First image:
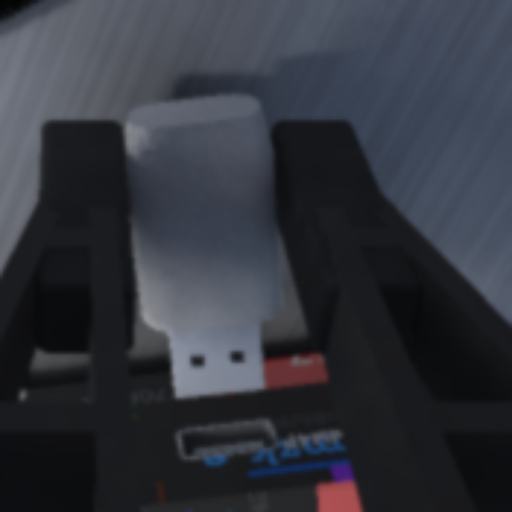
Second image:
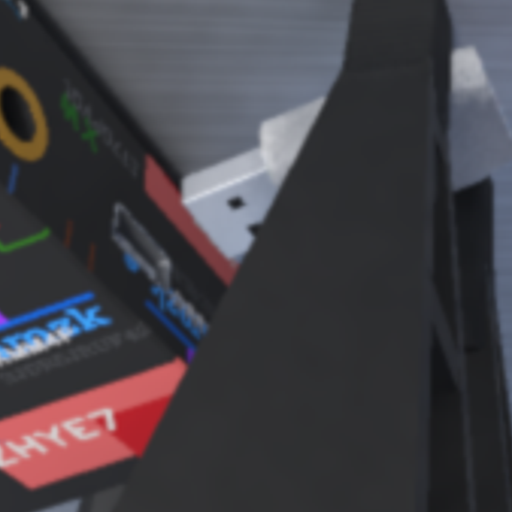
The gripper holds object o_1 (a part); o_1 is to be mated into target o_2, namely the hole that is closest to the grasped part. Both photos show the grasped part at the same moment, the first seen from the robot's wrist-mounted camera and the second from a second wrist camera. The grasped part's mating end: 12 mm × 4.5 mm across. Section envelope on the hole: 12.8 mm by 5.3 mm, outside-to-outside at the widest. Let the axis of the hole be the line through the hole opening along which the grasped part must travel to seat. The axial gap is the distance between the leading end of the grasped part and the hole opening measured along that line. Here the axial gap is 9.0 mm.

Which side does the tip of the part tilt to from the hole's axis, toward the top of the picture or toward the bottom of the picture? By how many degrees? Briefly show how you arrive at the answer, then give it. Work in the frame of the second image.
Tip at [204, 219]
30 mm back along its center line: [421, 132]
If it were straight, that would be at [424, 141]
The difference has a component of 9.7 px toward the top of the picture
At about 8.05 px/mm, that's 9.7 / 8.05 = 1.2 mm
Its back end leans asin(1.2 / 30) = 2° that way, so its tip points toward the bottom of the picture
Answer: down, 2°
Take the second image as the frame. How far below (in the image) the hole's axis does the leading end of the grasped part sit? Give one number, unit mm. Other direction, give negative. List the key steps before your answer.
Tip at [204, 219], hole at [143, 249]
Gap along the axis ≈ 9.0 mm
Pushed straight in, it lands at [141, 242]
Its miss has a component of 7.1 px toward the top of the picture
Scale that way ≈ 7.79 px/mm
Offset = 7.1 / 7.79 = 0.9 mm
Answer: -0.9
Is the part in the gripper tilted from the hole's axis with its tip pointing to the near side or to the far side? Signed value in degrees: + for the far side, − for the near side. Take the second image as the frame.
-2
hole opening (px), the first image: [227, 439]
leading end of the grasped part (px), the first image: [218, 384]
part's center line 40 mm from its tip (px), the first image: [193, 112]
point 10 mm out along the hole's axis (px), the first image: [222, 382]
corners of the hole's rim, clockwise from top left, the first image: [179, 432], [268, 421], [276, 446], [184, 458]
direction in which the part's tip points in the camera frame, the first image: [0.14, 0.92, 0.37]
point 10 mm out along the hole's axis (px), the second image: [213, 224]
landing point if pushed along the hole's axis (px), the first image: [222, 435]
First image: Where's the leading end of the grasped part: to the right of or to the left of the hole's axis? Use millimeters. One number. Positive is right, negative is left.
-0.6
